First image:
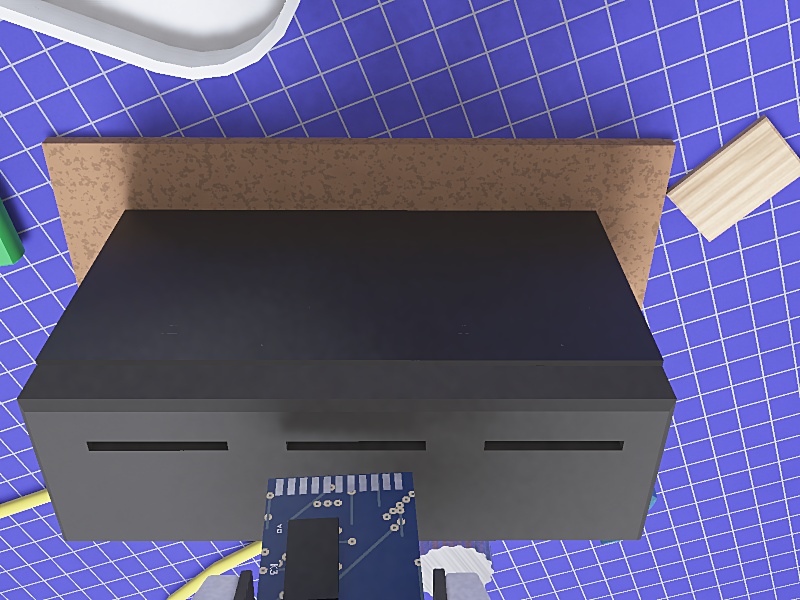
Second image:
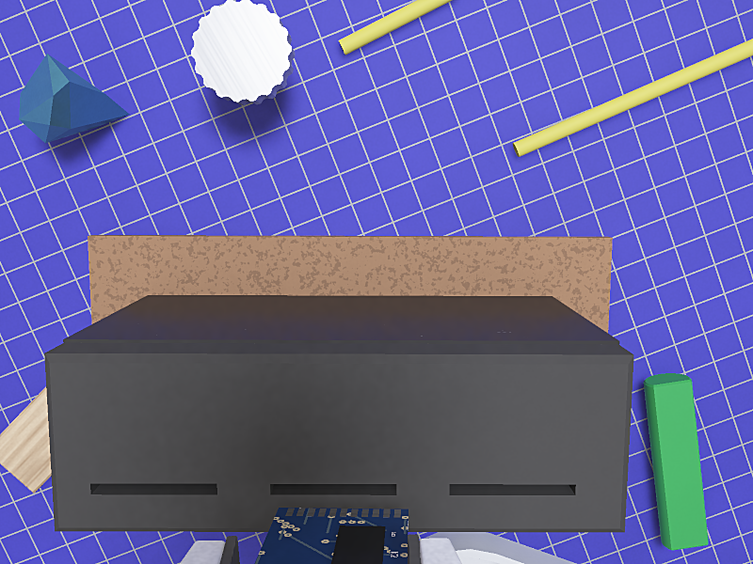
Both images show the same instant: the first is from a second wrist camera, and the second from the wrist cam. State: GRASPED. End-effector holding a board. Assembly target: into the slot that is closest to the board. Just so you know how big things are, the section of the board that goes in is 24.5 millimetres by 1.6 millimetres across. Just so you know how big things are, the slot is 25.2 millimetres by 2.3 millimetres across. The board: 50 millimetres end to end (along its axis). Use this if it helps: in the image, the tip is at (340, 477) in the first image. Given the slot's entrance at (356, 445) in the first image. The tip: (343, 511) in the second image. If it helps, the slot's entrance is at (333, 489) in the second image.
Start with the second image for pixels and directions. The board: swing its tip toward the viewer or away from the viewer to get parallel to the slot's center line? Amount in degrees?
Toward, 1.2 degrees

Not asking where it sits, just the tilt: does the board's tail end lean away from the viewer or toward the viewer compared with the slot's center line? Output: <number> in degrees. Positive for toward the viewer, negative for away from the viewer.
1.2

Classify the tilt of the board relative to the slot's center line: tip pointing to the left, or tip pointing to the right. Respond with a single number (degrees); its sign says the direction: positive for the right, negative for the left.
3.1

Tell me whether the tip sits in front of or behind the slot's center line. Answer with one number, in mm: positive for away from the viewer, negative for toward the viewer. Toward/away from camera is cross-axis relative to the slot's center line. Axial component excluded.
0.5

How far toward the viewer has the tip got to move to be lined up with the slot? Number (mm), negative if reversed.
0.5

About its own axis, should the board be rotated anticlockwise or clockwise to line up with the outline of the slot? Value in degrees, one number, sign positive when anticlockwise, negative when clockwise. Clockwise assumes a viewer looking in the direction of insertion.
-0.7
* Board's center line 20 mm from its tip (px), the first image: (340, 577)
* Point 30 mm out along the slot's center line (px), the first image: (348, 587)
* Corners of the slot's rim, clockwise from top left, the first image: (285, 441), (426, 441), (425, 450), (286, 450)
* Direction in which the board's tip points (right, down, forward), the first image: [-0.06, -0.58, 0.82]
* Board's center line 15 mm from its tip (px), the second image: (335, 548)
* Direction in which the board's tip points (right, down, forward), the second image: [0.05, -0.11, 0.99]
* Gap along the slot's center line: 8.5 mm
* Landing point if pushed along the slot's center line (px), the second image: (345, 493)
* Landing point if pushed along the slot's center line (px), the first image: (343, 442)

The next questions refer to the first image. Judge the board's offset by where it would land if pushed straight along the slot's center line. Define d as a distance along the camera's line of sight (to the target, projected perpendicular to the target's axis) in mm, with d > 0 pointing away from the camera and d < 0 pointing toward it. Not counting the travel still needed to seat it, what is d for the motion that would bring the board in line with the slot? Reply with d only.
0.6
